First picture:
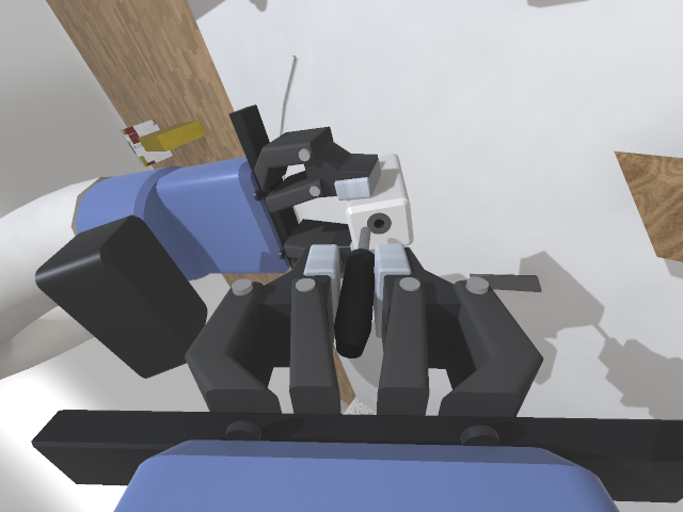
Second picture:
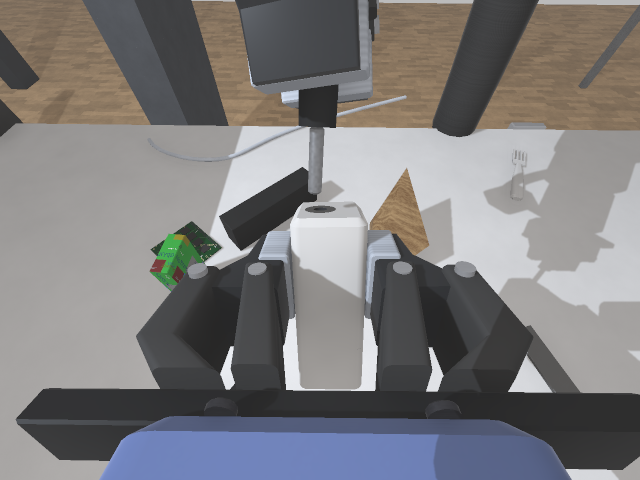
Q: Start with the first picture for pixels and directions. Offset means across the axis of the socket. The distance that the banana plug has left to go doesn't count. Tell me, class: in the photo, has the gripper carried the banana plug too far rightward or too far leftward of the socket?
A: It has carried it too far leftward.
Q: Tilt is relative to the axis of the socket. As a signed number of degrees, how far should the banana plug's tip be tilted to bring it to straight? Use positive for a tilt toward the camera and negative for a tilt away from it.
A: -4°
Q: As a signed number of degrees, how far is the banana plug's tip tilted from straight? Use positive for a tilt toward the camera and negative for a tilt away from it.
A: +4°
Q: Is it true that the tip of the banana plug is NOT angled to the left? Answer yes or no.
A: yes
